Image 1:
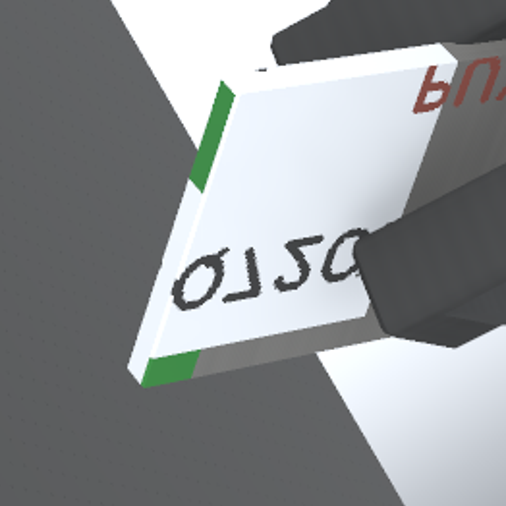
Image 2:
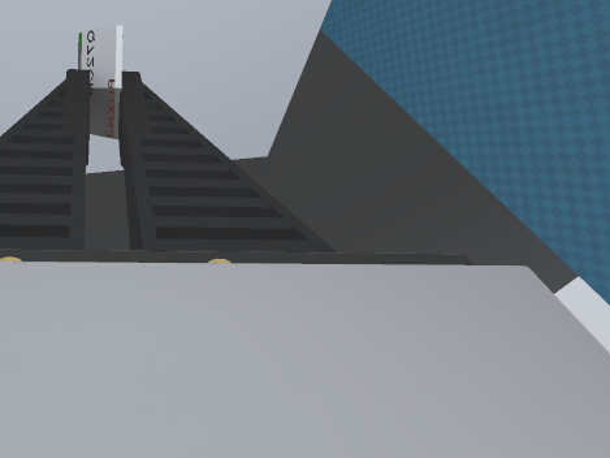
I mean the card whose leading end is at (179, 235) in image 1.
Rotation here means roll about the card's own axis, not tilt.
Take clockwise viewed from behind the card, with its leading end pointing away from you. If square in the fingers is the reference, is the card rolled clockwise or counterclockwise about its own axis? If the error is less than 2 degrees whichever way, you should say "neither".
Clockwise
